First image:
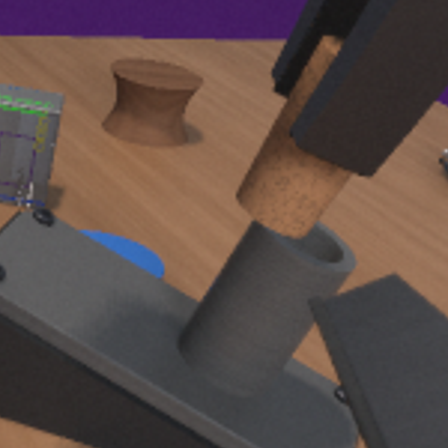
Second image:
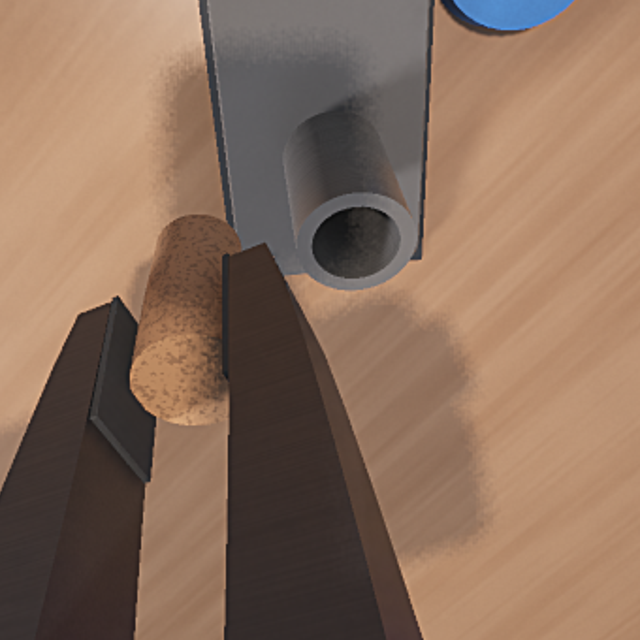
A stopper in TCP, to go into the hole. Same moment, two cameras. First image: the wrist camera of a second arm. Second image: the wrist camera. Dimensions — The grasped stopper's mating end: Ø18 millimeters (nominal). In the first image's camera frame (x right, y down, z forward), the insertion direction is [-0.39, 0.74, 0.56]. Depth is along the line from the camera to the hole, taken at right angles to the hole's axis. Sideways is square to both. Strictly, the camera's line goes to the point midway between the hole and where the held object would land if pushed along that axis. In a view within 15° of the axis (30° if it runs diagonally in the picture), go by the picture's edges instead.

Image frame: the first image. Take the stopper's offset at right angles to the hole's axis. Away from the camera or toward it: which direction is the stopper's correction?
Away from the camera.
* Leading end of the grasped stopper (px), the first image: [272, 212]
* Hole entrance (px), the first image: [307, 237]
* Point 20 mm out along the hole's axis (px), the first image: [357, 162]
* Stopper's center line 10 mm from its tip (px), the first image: [299, 170]
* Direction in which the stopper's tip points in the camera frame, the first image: [-0.39, 0.74, 0.56]
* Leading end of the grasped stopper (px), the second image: [198, 250]
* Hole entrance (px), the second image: [356, 243]
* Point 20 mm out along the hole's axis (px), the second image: [372, 306]
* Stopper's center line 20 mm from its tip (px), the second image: [195, 320]
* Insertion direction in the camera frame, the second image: [0.01, -0.56, 0.83]
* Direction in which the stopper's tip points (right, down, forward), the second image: [0.01, -0.56, 0.83]
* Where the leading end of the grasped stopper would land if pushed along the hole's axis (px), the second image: [200, 213]
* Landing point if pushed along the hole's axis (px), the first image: [239, 262]
